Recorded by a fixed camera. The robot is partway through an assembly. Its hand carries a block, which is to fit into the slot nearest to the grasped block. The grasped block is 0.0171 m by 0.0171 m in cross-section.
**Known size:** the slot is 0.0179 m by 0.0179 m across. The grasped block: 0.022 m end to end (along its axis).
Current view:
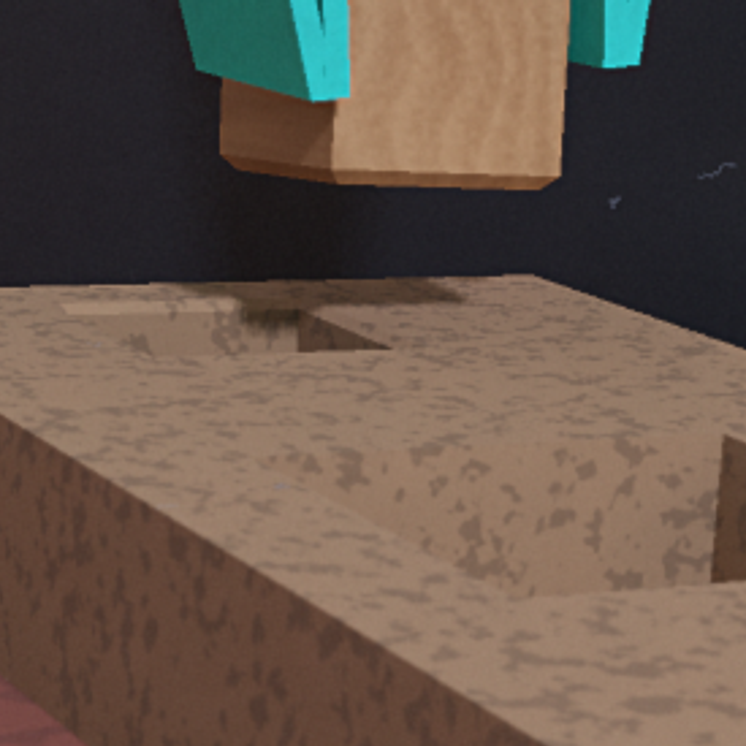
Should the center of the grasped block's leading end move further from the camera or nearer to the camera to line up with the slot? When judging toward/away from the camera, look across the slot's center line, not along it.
nearer

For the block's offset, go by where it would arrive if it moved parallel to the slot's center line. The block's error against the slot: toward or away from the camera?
Away

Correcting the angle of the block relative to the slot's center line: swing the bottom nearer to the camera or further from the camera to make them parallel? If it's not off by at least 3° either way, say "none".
further

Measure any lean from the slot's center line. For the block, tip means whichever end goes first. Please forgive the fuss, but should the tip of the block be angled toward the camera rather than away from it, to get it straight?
No

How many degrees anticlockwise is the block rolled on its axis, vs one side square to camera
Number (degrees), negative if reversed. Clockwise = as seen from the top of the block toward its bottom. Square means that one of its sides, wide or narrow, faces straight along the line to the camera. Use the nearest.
28

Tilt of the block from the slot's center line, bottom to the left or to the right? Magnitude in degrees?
0°

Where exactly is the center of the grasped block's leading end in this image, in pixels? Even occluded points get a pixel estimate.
(386, 179)

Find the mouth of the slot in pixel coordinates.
(233, 325)

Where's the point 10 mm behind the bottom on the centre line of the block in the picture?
(393, 29)

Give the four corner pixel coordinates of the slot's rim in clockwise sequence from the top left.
(59, 305), (299, 299), (412, 346), (159, 355)

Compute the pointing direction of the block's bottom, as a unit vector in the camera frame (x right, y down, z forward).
[-0.06, 0.98, 0.21]

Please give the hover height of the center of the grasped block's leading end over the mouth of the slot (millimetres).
9.6 mm

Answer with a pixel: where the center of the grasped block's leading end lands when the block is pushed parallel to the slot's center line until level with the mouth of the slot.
(378, 319)
